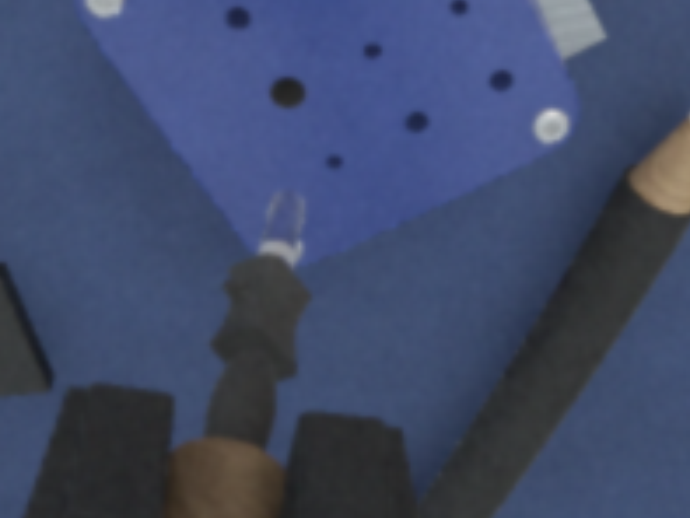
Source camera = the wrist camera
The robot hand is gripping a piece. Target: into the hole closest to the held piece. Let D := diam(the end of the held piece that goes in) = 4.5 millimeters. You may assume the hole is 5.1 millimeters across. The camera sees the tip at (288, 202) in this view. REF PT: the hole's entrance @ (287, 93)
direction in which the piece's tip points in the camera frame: [0.15, -0.49, 0.86]
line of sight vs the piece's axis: 42°
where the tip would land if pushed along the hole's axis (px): (289, 115)
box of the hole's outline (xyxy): [270, 77, 305, 108]

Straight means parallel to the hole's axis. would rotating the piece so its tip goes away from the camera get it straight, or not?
yes

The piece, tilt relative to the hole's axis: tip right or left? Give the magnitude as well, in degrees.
8° right

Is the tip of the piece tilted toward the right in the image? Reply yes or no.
yes

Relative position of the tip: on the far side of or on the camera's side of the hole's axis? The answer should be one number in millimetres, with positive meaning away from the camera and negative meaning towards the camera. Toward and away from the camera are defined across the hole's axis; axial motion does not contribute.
3.6

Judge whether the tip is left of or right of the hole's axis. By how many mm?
0.3 mm right

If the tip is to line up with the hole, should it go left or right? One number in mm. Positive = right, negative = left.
-0.3
